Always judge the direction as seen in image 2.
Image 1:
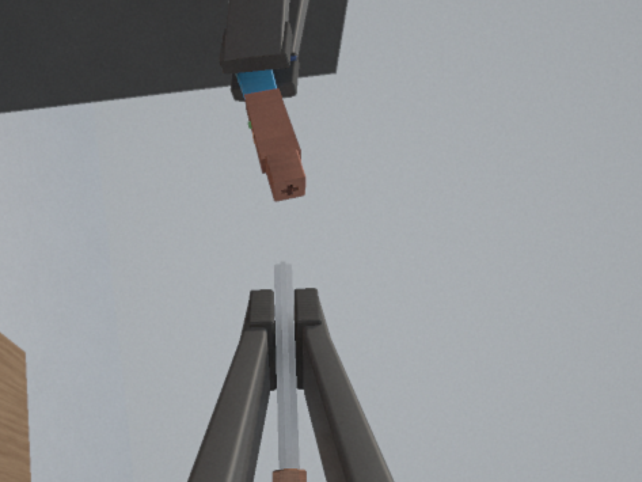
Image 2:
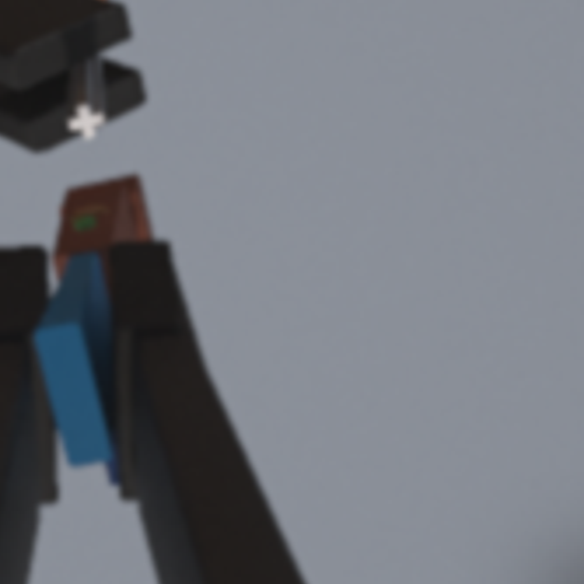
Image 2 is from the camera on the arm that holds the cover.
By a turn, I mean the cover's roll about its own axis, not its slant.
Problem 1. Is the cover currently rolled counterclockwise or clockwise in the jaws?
counterclockwise
